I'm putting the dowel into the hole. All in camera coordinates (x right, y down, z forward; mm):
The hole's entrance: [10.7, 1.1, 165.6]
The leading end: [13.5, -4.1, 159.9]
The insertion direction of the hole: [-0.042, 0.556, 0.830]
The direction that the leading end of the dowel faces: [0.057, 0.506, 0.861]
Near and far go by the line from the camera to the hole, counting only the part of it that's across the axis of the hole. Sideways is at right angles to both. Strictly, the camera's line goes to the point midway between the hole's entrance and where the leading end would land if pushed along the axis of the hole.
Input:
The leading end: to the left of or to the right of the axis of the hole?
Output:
Right
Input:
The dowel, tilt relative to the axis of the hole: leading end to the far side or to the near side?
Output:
Far side
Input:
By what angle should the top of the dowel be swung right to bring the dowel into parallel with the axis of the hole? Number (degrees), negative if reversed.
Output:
5
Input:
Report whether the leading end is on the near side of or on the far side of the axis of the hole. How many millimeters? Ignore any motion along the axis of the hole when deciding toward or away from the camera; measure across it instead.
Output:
1.7 mm to the far side
